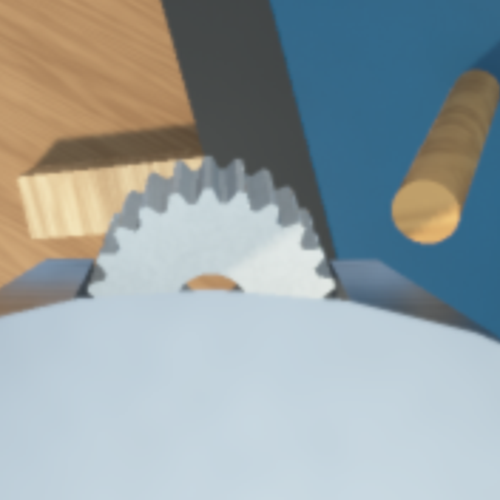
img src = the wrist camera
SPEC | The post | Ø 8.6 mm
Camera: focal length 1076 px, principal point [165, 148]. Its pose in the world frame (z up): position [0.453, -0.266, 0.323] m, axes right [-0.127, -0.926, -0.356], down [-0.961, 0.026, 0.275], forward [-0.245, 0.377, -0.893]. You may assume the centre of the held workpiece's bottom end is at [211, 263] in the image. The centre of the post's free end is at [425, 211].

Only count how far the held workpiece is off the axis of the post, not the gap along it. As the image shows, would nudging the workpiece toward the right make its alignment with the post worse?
No

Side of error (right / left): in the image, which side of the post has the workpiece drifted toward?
Left

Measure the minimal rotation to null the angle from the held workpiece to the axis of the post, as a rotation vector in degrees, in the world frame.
[-19, -3, 0]

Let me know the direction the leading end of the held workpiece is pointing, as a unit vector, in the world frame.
[-0.05, 0.32, -0.94]

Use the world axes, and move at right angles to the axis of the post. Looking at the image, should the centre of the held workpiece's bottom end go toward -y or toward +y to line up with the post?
-y

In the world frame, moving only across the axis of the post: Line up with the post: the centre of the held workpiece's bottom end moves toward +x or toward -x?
+x

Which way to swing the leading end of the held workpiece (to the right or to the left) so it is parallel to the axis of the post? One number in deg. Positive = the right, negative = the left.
18

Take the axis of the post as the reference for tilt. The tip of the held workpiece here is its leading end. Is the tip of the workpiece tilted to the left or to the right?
The tip is tilted to the left.

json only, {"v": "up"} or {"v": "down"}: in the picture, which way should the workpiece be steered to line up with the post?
{"v": "up"}

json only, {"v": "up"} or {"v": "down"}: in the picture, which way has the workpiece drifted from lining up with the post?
{"v": "down"}

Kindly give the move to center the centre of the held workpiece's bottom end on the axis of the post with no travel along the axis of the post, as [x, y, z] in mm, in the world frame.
[3.7, -26.6, 0.0]

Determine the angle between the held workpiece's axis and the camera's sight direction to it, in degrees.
18°

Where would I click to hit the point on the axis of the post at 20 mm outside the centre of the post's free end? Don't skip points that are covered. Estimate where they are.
[400, 270]

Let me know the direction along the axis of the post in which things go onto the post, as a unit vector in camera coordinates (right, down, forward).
[0.36, -0.27, 0.89]

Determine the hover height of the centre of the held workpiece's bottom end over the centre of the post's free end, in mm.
9.6 mm

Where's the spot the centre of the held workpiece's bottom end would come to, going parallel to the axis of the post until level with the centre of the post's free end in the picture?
[233, 237]
